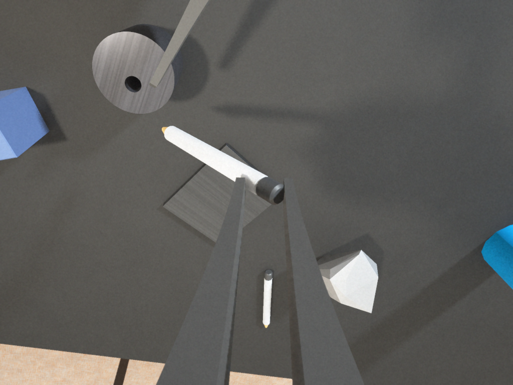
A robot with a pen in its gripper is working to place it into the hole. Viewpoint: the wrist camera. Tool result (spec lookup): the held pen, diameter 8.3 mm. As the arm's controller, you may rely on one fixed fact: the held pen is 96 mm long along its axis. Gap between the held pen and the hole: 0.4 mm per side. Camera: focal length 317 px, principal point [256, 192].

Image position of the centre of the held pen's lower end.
[161, 127]
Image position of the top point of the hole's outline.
[131, 75]
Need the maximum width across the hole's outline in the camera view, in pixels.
18 px
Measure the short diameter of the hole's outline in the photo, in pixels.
15 px
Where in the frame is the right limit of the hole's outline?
[141, 84]
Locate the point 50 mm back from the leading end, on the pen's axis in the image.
[210, 155]
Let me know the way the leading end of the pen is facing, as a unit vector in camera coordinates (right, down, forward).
[-0.64, -0.39, 0.66]
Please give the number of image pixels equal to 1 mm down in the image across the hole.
1.8
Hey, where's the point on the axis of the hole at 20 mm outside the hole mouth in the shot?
[123, 93]
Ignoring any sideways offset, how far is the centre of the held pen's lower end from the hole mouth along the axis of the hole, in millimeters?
17.3 mm
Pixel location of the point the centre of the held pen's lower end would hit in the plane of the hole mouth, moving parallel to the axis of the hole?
[166, 117]
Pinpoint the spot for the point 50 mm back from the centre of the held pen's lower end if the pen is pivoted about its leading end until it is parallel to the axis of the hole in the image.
[142, 170]
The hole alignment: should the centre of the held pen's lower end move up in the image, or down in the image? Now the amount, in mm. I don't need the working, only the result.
up, 19.9 mm
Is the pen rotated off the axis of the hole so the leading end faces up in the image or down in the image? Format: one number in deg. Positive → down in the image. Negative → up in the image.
+1
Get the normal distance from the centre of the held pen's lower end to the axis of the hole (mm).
25.2 mm
